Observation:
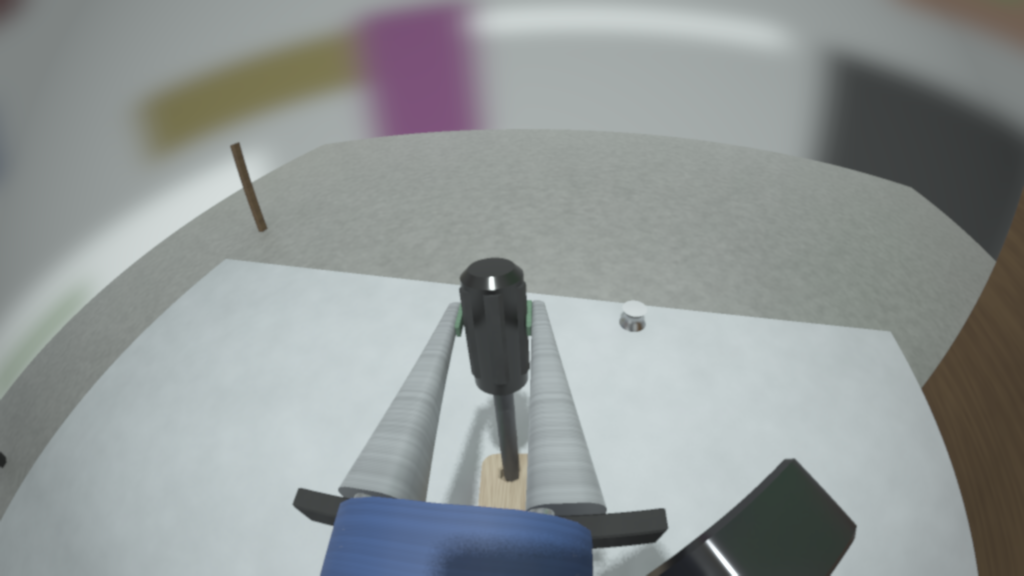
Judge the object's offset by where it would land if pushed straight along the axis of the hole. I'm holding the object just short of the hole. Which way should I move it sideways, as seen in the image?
Left.

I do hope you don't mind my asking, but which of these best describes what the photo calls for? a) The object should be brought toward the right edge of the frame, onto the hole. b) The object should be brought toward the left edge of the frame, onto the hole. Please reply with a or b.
b

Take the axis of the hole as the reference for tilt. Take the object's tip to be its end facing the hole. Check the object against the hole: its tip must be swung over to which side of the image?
Right

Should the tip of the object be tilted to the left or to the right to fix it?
The tip should be tilted to the right.

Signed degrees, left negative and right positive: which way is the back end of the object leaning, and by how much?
+2°

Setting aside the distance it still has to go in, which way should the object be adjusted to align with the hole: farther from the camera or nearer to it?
Farther

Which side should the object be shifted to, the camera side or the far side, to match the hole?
The far side, 2.4 mm.

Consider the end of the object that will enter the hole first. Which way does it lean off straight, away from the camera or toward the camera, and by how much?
Toward the camera, 8°
